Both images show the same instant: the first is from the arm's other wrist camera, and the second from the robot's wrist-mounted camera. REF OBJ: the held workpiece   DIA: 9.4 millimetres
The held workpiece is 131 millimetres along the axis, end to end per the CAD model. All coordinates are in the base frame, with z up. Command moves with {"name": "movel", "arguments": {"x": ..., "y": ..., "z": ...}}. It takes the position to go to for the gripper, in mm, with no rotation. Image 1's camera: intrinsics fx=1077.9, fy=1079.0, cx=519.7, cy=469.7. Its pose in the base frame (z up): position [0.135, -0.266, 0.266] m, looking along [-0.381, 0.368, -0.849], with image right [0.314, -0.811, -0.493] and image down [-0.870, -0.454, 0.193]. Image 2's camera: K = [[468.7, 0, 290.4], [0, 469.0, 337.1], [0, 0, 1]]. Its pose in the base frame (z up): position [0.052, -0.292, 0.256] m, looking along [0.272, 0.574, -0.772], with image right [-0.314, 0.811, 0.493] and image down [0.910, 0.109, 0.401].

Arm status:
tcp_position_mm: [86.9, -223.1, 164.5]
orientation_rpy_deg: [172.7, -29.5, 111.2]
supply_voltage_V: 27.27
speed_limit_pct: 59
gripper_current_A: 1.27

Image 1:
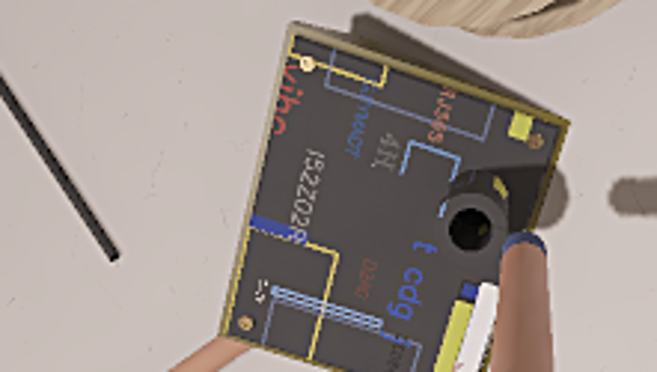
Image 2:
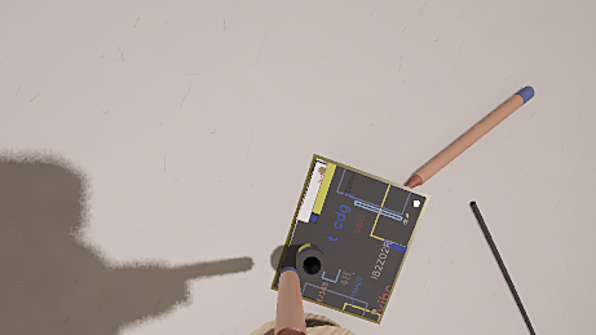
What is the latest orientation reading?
[172.7, -29.5, 111.2]
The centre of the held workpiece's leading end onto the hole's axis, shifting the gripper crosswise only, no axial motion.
{"name": "movel", "arguments": {"x": 81.9, "y": -213.2, "z": 170.5}}
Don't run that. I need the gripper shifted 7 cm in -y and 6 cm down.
{"name": "movel", "arguments": {"x": 86.9, "y": -293.1, "z": 104.5}}
